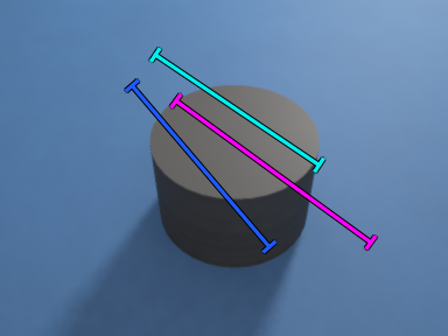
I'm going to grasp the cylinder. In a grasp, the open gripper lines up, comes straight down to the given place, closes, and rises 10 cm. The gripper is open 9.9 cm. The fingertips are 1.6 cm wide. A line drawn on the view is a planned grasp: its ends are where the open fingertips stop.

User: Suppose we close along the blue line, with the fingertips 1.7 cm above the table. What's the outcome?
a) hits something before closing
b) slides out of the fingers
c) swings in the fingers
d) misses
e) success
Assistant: e
